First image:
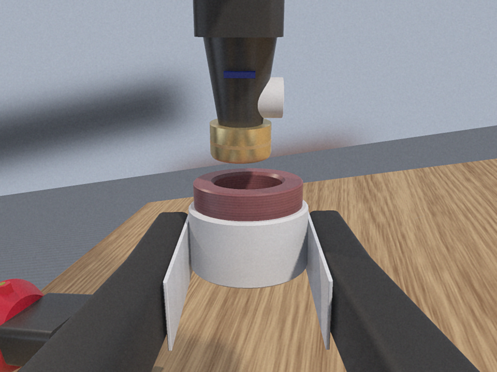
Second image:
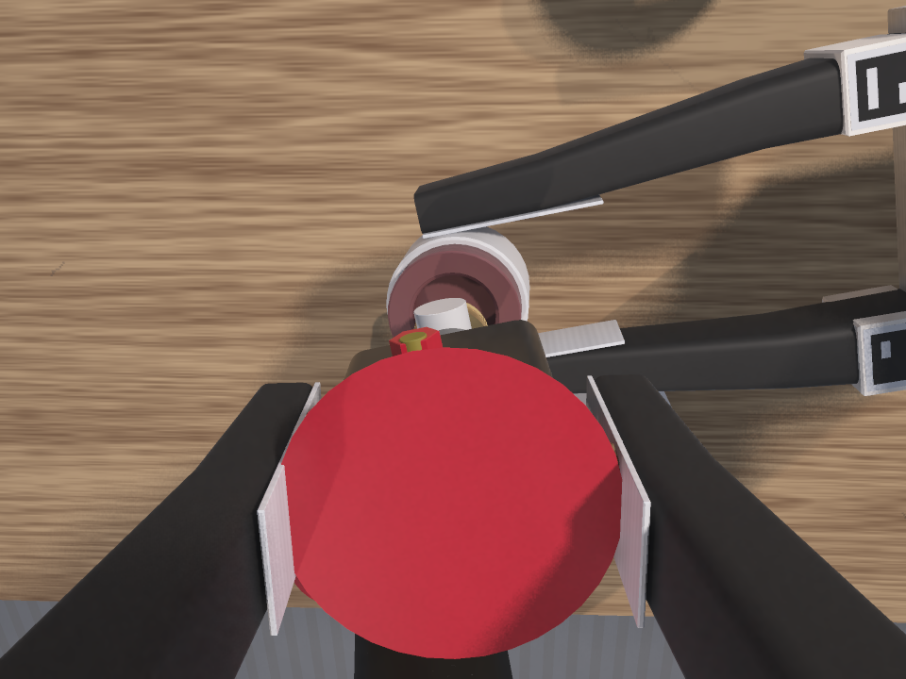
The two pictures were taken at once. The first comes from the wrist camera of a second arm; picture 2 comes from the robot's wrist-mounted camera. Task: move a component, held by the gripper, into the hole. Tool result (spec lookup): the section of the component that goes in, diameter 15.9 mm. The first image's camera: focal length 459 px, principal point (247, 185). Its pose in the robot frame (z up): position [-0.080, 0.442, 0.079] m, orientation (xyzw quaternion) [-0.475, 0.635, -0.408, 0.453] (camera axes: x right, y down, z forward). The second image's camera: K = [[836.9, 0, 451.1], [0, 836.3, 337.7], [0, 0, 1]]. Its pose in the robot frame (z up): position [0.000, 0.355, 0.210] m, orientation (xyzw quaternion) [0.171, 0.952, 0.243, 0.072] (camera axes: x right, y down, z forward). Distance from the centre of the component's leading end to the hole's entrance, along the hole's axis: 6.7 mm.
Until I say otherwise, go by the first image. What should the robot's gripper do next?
Swing the component's back end 6° away from the camera, pivoting on its tip. Move the component 1.9 mm right. Then slide it straight in.
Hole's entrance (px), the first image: (248, 179)
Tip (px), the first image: (240, 154)
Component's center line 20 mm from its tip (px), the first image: (240, 77)
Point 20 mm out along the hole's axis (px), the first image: (247, 104)
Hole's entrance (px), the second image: (453, 316)
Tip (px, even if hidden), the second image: (451, 335)
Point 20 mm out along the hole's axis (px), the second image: (443, 348)
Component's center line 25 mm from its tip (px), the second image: (450, 375)
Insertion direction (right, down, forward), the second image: [0.10, -0.33, 0.94]
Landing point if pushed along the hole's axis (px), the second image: (454, 325)
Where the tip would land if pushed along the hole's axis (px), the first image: (241, 179)
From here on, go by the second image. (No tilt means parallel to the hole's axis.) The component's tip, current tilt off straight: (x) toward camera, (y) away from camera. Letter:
y
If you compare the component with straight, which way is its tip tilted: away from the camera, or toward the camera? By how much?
Away from the camera, 4 degrees
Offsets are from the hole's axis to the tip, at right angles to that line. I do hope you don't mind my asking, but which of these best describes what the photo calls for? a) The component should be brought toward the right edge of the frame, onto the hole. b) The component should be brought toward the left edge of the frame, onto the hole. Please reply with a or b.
b
